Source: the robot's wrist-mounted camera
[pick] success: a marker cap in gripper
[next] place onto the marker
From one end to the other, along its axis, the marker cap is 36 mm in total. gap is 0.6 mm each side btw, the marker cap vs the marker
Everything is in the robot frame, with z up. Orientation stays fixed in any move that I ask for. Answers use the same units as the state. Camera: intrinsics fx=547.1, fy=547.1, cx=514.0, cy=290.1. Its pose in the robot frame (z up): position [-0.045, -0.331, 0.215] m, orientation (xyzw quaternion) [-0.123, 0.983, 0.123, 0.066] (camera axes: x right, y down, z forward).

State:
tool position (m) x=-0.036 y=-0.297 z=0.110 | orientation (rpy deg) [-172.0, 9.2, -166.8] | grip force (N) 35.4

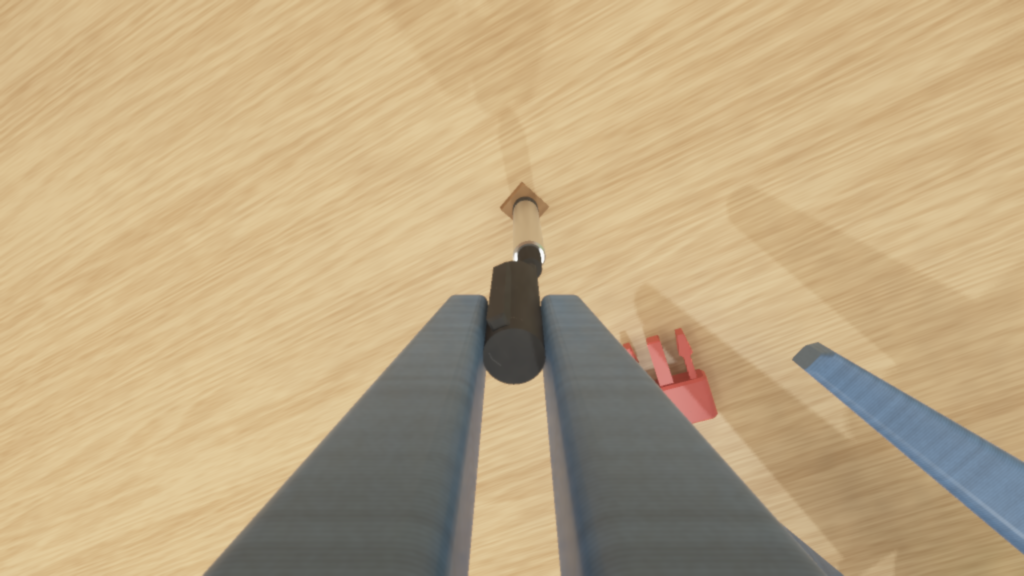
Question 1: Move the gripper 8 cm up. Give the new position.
x=-0.036 y=-0.297 z=0.190
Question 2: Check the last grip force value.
35.4 N
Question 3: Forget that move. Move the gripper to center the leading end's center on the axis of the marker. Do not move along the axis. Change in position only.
x=-0.004 y=0.000 z=-0.001
